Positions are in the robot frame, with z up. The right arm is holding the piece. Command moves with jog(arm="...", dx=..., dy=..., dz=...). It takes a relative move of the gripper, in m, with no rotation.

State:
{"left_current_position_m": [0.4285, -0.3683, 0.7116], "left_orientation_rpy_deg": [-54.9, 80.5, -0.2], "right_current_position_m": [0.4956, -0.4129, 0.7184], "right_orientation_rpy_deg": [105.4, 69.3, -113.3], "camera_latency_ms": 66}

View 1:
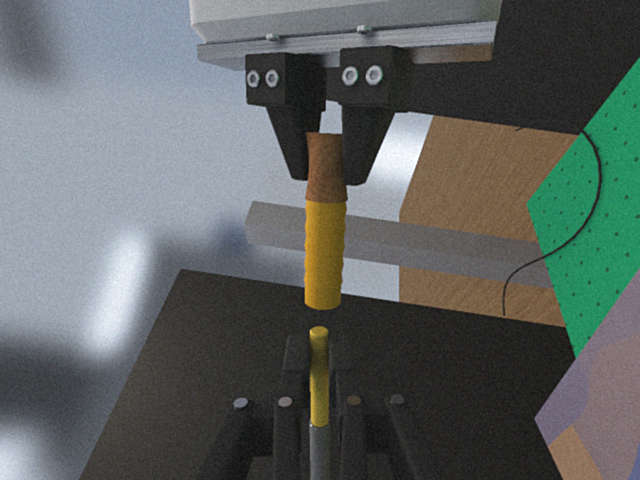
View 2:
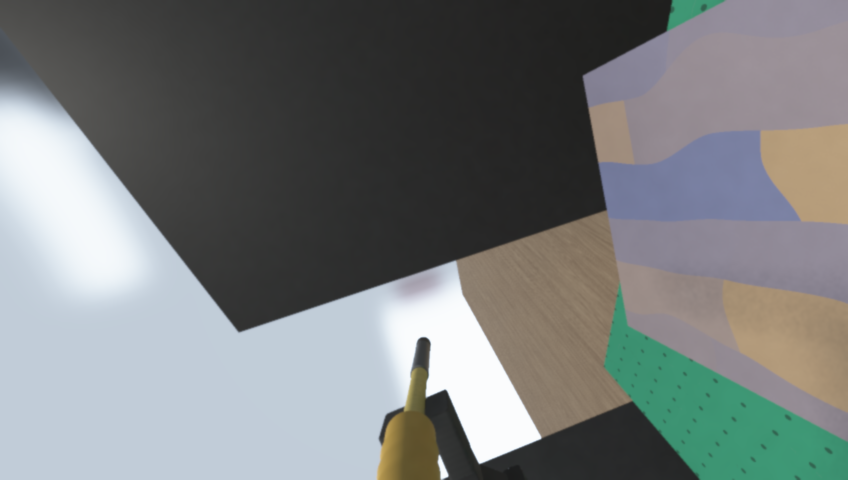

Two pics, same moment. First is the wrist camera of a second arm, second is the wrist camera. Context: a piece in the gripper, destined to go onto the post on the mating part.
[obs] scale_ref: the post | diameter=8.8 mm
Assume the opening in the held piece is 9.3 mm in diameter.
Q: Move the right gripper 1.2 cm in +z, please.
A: jog(arm="right", dx=0.0000, dy=0.0000, dz=0.0120)
